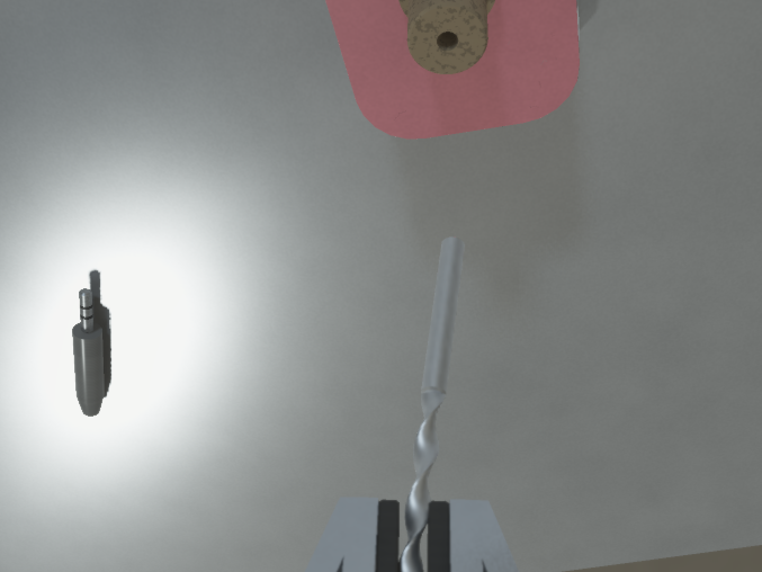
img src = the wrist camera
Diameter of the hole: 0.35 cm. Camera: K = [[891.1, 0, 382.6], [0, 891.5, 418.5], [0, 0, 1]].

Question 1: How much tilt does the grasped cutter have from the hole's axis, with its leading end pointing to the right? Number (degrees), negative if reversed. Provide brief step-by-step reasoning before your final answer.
Leading end at (453, 242)
30 mm back along its center line: (427, 441)
If it were straight, that would be at (454, 432)
The difference has a component of 27.8 px to the left
At about 8.44 px/mm, that's 27.8 / 8.44 = 3.3 mm
Its back end leans asin(3.3 / 30) = 6° that way, so its leading end points to the right
Final answer: 6
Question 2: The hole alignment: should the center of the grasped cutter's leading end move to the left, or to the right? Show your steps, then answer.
Leading end at (453, 242), hole at (447, 41)
Gap along the axis ≈ 42.9 mm
Pushed straight in, it lands at (451, 44)
Its miss has a component of 4.3 px to the right
Scale that way ≈ 6.25 px/mm
Offset = 4.3 / 6.25 = 0.7 mm
Final answer: left
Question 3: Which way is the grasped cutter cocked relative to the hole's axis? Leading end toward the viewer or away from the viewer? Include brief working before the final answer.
If it were straight, the grasped cutter would be seen about 47° from end-on
It's seen about 52° from end-on
Its back end leans 52 - 47 = 5° away from the viewer, so its leading end points toward the viewer
Final answer: toward
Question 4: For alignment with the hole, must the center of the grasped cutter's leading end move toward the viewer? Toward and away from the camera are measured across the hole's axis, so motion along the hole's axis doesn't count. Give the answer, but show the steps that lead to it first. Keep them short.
Leading end at (453, 242), hole at (447, 41)
Gap along the axis ≈ 42.9 mm
Pushed straight in, it lands at (451, 44)
Its miss has a component of 3.8 px away from the viewer
Scale that way ≈ 5.54 px/mm
Offset = 3.8 / 5.54 = 0.7 mm
Final answer: yes
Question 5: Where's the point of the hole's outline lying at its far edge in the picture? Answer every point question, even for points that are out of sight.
(447, 50)
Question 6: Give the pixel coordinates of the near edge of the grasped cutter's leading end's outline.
(453, 235)
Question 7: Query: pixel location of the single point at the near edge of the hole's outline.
(447, 31)
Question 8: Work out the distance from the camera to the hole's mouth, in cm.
15.5 cm
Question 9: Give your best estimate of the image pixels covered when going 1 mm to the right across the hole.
6.3
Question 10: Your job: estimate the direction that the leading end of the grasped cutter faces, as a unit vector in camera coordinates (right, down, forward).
[0.14, -0.88, 0.45]
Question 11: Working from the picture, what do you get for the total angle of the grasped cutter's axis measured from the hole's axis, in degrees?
8°
